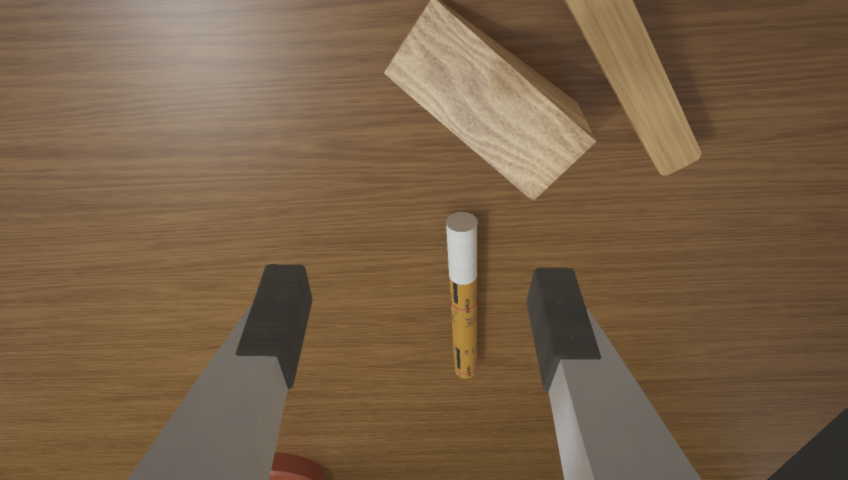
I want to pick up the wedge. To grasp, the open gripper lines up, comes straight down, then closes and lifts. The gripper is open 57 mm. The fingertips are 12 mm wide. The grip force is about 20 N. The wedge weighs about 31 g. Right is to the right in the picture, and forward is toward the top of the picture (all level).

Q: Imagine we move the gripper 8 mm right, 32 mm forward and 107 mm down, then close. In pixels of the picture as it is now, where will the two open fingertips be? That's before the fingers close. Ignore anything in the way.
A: (368, 13) and (518, 15)

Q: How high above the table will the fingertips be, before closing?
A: 7 mm

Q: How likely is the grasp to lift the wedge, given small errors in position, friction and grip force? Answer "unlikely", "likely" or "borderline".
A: unlikely
